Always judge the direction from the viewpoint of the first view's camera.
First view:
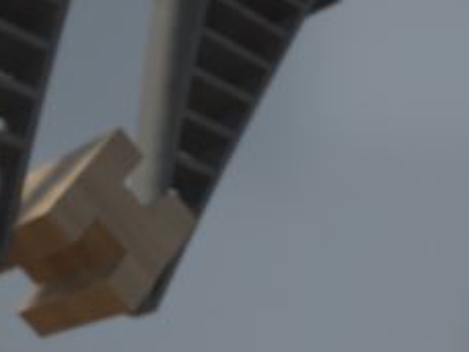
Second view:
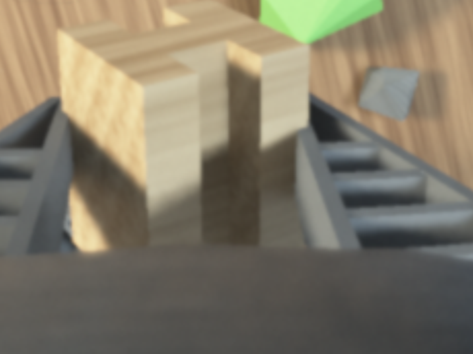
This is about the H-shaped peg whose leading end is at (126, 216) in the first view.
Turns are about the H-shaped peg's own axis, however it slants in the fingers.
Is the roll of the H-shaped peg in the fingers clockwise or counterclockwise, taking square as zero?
Clockwise
